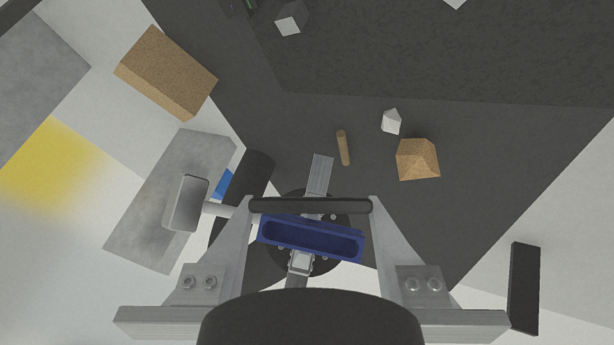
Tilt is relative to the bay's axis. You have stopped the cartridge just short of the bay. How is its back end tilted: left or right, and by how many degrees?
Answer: Left, 2°
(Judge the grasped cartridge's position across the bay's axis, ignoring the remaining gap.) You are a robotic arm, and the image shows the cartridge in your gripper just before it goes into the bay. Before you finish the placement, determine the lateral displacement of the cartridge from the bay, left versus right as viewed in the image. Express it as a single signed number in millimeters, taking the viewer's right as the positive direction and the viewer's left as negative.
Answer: +1 mm
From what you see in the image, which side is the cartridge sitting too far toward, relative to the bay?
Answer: The right
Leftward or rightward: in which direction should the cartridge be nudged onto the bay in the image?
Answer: Leftward
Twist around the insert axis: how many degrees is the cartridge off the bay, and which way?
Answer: 12°, counterclockwise
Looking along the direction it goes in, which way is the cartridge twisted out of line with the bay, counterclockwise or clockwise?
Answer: It's twisted 12° counterclockwise out of line.
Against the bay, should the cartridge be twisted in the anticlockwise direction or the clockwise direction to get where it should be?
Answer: clockwise
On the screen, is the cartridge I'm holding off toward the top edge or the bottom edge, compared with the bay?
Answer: top
